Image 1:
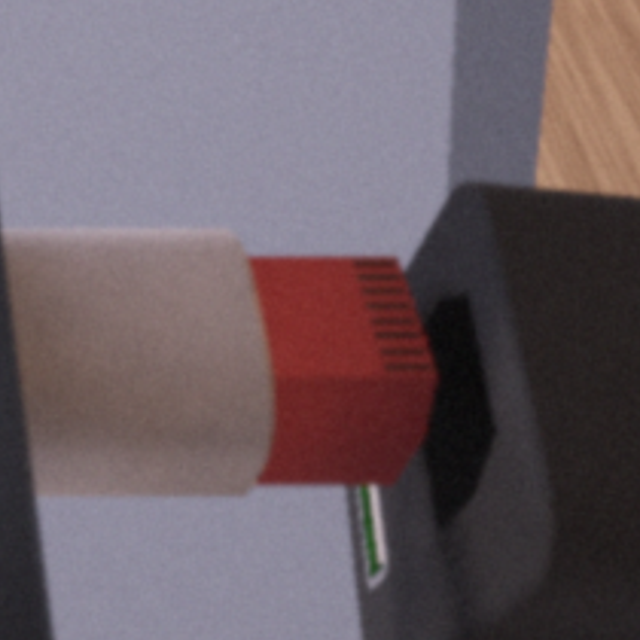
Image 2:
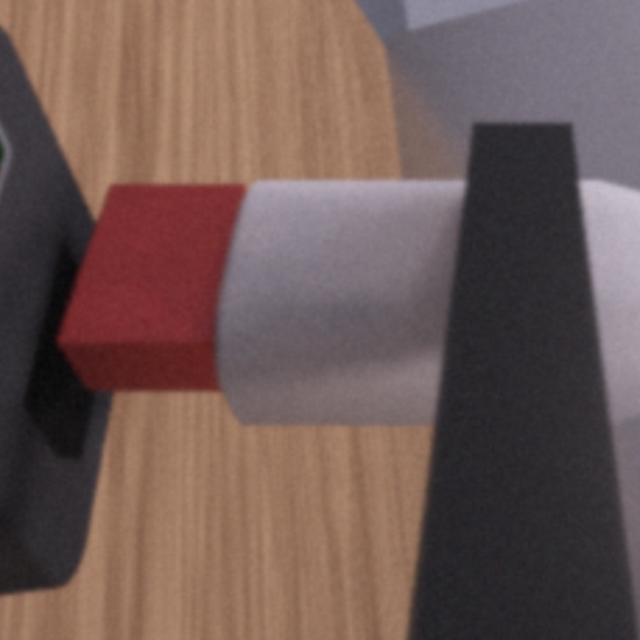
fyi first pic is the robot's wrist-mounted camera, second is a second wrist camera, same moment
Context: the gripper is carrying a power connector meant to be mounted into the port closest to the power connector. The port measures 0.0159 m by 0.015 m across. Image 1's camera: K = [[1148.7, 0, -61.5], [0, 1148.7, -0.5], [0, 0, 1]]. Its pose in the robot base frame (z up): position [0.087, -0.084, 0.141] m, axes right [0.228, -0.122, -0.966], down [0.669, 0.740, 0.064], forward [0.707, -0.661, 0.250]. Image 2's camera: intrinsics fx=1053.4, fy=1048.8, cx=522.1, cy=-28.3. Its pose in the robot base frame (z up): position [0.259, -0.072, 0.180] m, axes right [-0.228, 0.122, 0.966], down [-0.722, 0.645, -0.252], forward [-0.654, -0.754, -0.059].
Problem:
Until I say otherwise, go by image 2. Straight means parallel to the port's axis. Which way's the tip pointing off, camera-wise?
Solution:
Away from the camera.

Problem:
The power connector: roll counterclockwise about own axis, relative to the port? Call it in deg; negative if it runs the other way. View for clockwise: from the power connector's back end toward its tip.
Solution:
+4

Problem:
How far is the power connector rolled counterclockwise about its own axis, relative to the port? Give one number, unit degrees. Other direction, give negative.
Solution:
+4
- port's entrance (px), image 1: [450, 400]
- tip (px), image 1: [393, 358]
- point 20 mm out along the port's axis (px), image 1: [194, 371]
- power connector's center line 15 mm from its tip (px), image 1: [213, 358]
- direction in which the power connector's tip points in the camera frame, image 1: [1.00, 0.00, 0.00]
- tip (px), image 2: [106, 299]
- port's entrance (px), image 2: [69, 361]
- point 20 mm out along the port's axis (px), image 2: [295, 335]
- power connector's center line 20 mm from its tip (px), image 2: [325, 299]
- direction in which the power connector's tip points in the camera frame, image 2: [-1.00, 0.00, 0.00]
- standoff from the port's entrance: 3.1 mm
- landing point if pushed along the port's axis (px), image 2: [71, 303]
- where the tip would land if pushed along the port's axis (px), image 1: [431, 362]
